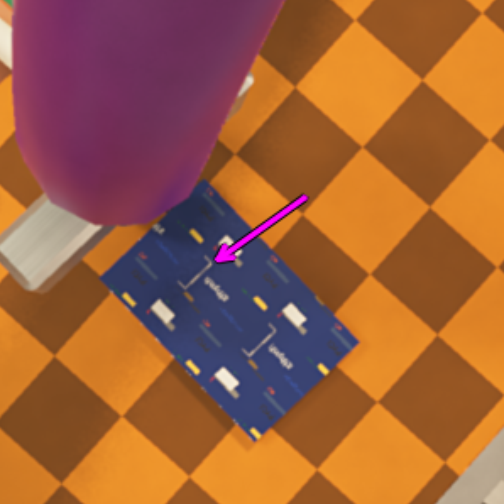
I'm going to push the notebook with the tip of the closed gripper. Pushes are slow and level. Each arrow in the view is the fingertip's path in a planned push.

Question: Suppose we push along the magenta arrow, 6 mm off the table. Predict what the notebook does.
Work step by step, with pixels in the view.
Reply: The push goes from (304, 197) to (218, 259).
In the view, it goes mostly left.
The center of mass is at (228, 310).
The push's line passes above the center of mass.
Pushing left, above the center of mass, turns it counterclockwise.
Answer: It slides, and turns counterclockwise by about 15° (seen from above).
